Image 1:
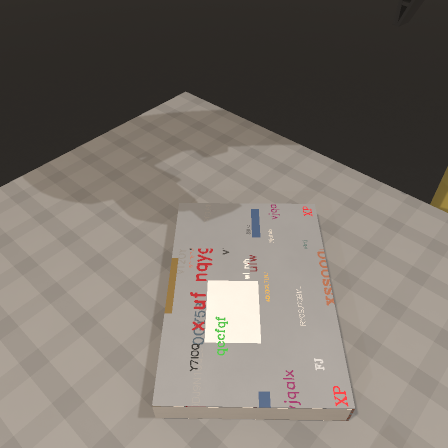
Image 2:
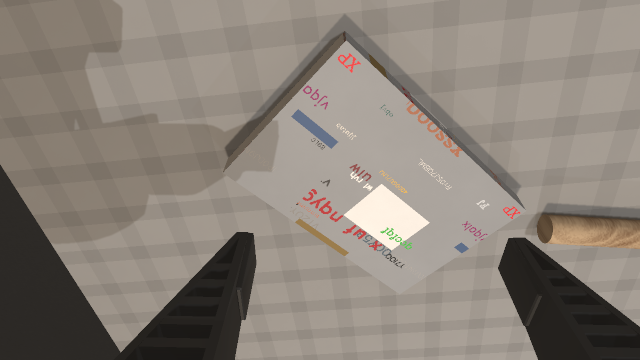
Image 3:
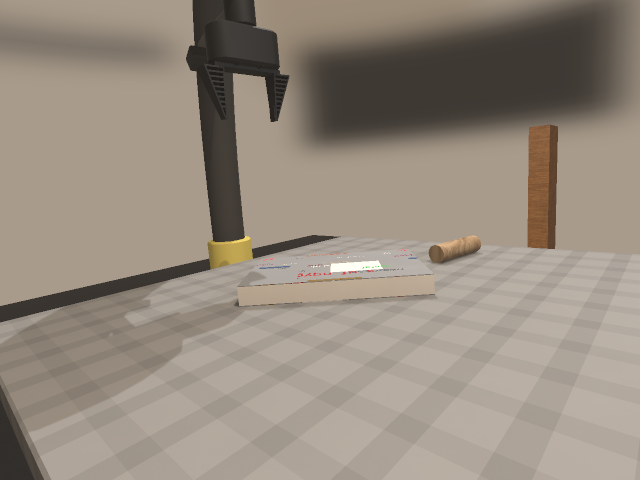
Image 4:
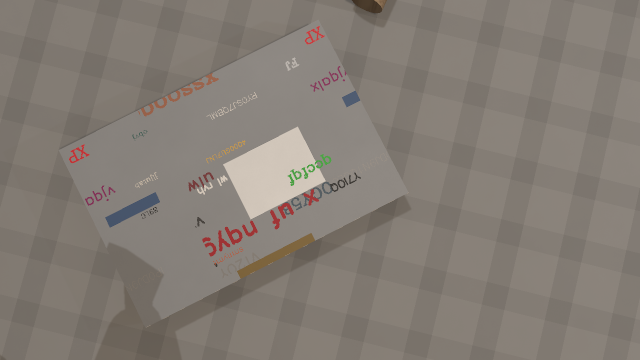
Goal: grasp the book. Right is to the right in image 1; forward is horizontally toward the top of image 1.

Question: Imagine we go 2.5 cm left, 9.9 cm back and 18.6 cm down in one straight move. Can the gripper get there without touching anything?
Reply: Yes
